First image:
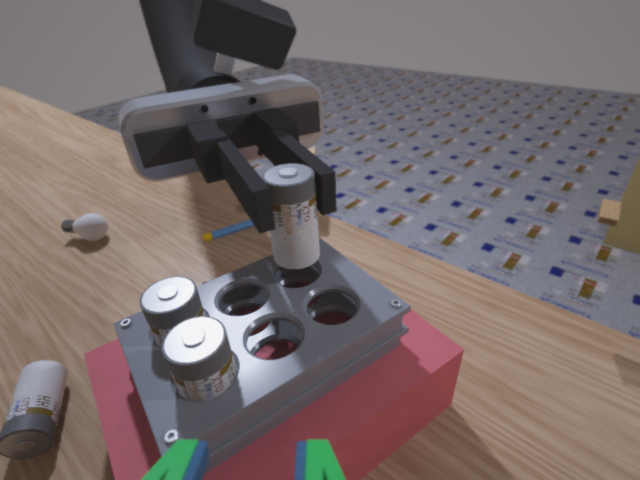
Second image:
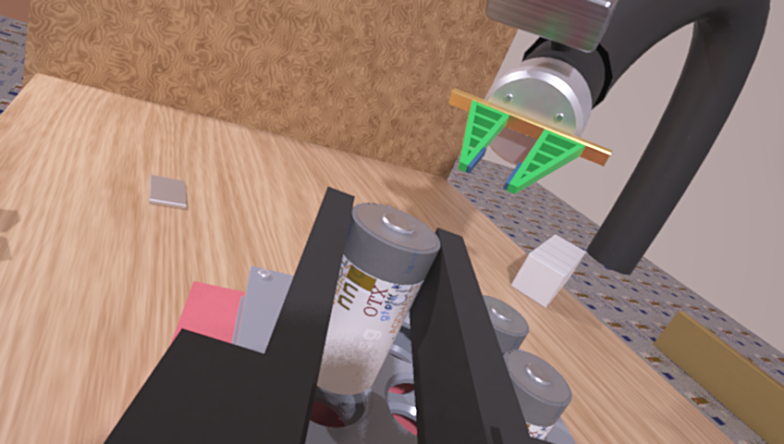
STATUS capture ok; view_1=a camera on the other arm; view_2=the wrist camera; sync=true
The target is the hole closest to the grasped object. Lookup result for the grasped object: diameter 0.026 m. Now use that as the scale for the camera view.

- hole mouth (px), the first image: (296, 270)
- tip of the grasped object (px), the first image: (296, 255)
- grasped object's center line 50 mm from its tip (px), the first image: (288, 173)
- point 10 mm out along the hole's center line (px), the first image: (294, 257)
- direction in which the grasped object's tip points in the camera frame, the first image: [0.05, 0.82, 0.57]
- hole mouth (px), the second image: (329, 388)
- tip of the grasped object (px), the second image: (336, 362)
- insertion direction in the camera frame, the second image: [-0.37, 0.85, 0.36]
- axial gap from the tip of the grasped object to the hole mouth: 10.7 mm
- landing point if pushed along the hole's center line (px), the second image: (325, 387)
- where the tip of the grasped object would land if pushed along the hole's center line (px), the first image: (298, 270)
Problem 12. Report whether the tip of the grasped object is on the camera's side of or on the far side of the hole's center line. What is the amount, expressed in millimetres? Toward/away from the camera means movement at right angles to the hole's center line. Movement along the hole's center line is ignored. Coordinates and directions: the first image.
far side, 0.5 mm
